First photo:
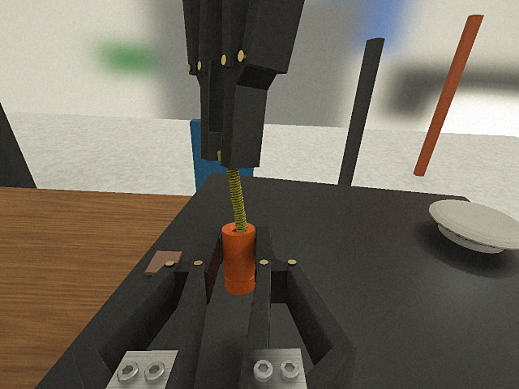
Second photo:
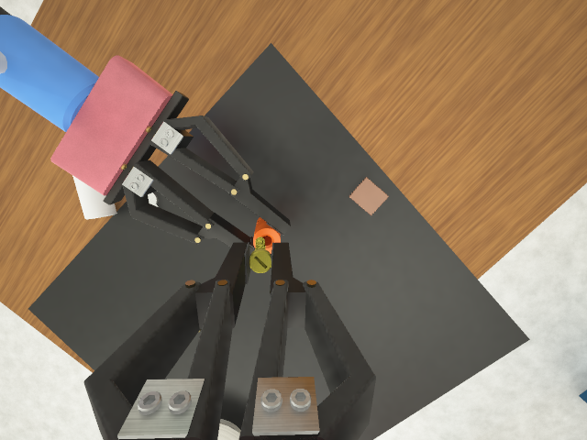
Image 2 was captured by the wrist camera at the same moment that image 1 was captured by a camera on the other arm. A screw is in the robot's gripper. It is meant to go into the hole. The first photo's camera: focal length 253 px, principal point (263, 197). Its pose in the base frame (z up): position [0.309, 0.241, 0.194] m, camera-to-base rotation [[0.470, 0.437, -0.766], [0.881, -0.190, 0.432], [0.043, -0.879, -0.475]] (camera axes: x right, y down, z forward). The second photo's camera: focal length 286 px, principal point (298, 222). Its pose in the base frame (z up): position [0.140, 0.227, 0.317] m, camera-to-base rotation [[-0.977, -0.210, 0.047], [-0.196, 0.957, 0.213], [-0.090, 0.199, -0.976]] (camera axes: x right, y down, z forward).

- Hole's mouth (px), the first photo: (238, 228)
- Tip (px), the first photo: (242, 230)
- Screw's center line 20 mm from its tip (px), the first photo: (237, 203)
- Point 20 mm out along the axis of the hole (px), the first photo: (237, 201)
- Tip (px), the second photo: (260, 241)
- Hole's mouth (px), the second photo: (266, 241)
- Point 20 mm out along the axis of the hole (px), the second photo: (266, 250)
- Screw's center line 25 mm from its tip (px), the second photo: (260, 249)
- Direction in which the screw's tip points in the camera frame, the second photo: [-0.14, -0.18, 0.97]
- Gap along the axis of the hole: 0.6 mm
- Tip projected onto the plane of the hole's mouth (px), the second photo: (260, 241)
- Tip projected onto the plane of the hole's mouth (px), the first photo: (242, 231)
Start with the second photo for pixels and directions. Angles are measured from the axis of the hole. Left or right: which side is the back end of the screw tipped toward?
Right
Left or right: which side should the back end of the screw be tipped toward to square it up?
Left
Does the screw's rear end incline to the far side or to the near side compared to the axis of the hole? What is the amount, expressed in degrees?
Near side, 6 deg
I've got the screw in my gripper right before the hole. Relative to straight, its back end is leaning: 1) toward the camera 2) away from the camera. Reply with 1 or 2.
1
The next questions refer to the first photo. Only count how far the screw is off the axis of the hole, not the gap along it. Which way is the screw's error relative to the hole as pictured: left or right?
Right
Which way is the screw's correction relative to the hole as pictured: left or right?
Left
